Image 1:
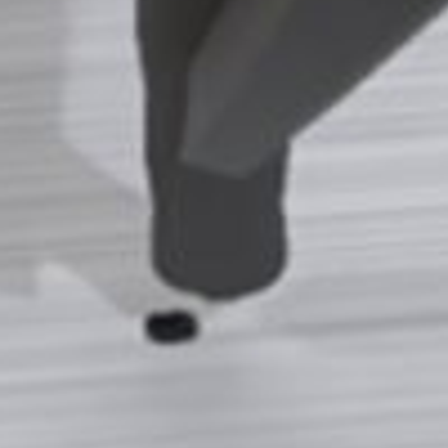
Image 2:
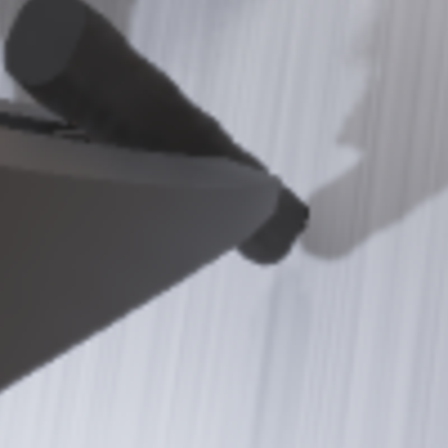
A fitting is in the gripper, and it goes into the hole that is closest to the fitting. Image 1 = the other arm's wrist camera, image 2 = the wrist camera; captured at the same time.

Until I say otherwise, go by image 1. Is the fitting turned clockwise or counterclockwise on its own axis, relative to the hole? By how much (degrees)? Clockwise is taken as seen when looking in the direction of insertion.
Can't tell exactly from this view: somewhere between 34.0° clockwise and 6.0° clockwise. A closer look or another angle would help.
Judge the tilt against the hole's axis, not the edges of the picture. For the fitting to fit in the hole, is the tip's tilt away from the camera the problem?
Yes
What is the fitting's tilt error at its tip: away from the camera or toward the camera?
The tip is off by 4.9° away from the camera.
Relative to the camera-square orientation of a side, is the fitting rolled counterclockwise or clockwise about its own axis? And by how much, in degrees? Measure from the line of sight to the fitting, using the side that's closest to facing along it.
Can't tell exactly from this view: somewhere between 23.0° clockwise and 5.0° counterclockwise. I'd look again from closer, or from another side.
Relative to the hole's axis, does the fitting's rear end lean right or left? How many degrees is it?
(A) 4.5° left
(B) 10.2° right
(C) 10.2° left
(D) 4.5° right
A
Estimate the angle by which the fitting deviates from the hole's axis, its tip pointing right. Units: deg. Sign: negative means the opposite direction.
4.5
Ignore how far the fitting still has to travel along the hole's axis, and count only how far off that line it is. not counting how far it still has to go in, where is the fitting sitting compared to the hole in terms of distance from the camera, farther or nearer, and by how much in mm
farther, 1.1 mm
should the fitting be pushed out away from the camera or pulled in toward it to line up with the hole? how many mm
pulled in toward the camera, 1.1 mm
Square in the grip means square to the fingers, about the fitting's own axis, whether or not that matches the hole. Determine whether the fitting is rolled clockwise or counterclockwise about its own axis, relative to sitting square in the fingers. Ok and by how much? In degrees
Hard to tell from this view: probably between 16.0° clockwise and 13.0° counterclockwise. I'd look again from closer, or from another side.
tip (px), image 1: (219, 289)
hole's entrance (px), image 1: (171, 327)
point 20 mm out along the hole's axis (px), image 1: (185, 173)
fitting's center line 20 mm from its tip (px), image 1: (216, 144)
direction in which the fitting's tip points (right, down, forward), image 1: [0.12, 0.53, 0.84]
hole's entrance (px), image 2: (295, 217)
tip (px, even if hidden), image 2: (284, 237)
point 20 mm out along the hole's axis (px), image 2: (251, 186)
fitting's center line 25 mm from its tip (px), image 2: (216, 180)
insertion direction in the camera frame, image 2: [0.34, 0.26, 0.90]
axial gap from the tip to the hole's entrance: 4.6 mm
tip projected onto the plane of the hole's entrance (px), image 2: (293, 243)
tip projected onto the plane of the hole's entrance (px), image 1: (216, 321)
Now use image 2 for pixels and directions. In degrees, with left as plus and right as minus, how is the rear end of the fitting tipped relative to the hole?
+2.9°
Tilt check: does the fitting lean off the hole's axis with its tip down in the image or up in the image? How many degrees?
6.0° down
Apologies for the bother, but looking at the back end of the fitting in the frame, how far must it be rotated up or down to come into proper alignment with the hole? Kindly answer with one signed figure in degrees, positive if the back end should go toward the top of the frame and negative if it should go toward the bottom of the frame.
-6.0°
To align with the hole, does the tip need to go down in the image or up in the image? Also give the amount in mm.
3.9 mm up
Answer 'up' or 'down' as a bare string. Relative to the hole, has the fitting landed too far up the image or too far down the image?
down
